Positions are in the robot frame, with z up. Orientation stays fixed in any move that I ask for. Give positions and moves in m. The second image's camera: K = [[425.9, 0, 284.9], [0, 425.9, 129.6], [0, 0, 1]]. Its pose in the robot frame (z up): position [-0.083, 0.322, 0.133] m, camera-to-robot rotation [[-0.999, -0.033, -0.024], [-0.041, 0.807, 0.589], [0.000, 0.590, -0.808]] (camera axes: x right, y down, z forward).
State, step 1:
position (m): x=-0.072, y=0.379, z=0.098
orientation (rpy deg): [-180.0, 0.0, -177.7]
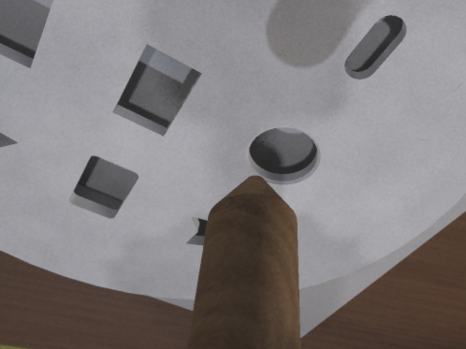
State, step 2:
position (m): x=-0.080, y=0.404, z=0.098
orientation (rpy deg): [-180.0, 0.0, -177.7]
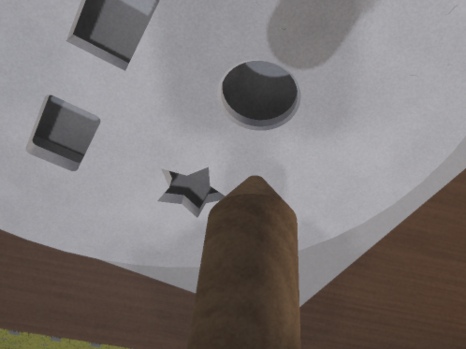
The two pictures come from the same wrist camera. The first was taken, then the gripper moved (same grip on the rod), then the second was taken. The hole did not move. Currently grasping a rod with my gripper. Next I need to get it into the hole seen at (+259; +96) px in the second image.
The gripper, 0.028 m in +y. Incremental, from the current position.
x=0.000, y=0.028, z=0.000
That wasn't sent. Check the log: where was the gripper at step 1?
x=-0.072, y=0.379, z=0.098
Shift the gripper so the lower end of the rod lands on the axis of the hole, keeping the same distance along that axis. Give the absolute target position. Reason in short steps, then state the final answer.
Now at x=-0.080, y=0.404, z=0.098
Move by x=0.001, y=-0.006, z=0.000
x: -0.080 + 0.001 = -0.079
y: 0.404 - 0.006 = 0.398
z: 0.098 + 0.000 = 0.098
Answer: x=-0.079, y=0.398, z=0.098
